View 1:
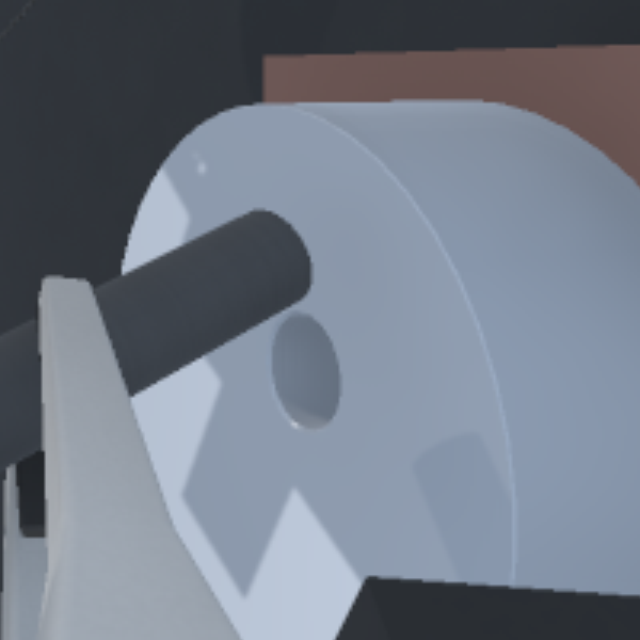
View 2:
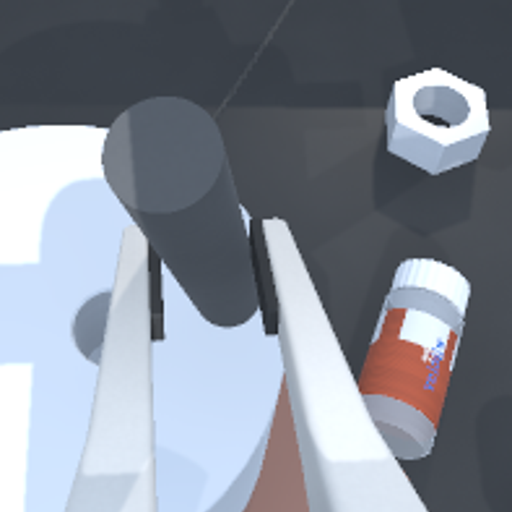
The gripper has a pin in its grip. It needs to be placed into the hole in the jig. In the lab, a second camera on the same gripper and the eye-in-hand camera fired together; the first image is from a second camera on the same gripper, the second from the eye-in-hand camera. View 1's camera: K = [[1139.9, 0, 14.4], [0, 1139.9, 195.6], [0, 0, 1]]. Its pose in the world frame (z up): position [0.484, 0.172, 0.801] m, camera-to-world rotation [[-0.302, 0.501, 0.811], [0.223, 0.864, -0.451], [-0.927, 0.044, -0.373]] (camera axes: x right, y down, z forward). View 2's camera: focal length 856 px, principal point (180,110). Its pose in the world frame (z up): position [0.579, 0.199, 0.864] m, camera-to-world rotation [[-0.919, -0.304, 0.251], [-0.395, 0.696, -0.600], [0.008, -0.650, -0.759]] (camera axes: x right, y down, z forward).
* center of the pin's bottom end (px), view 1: (272,257)
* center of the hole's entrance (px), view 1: (301,372)
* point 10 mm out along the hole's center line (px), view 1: (245,378)
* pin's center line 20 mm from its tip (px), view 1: (163,315)
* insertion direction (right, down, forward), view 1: [0.93, -0.04, 0.37]
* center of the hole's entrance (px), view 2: (114,326)
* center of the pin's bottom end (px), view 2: (227,292)
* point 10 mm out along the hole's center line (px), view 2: (111,303)
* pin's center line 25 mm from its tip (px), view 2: (214,265)
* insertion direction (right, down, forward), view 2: [-0.01, 0.65, 0.76]
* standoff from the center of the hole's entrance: 13.7 mm
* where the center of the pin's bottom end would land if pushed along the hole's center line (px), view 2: (224,324)
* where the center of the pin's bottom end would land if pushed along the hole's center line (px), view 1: (355,250)
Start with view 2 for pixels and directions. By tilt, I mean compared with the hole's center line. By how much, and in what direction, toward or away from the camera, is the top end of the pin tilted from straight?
18° toward the camera
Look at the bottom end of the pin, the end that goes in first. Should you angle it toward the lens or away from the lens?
toward
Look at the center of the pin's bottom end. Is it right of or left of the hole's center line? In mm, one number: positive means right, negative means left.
23.2
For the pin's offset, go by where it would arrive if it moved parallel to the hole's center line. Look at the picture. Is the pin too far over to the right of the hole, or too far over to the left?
right
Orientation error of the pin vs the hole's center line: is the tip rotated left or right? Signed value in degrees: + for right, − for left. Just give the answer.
9
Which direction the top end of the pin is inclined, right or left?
It is inclined to the left.
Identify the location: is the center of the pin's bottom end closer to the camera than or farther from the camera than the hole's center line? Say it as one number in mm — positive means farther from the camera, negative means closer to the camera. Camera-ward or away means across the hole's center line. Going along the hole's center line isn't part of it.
0.2
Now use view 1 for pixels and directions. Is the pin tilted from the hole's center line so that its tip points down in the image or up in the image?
up
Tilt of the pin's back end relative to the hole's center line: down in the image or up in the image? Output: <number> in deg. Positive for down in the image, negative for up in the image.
19
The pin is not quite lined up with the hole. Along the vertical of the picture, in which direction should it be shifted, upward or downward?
Downward
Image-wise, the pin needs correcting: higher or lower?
Lower
